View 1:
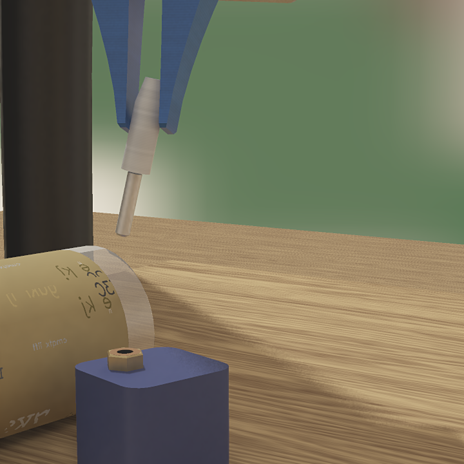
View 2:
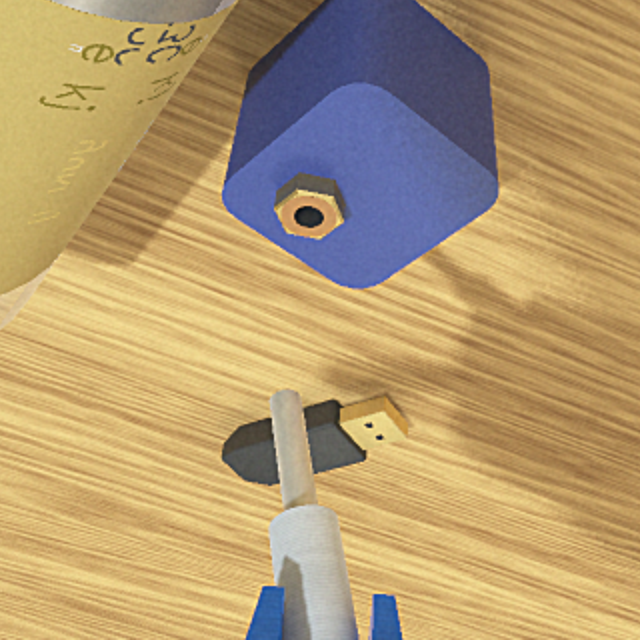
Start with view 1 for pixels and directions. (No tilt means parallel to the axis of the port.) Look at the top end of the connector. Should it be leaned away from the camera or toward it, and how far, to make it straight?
Away from the camera, 2 degrees

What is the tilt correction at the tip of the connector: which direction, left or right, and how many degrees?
Right, 13°
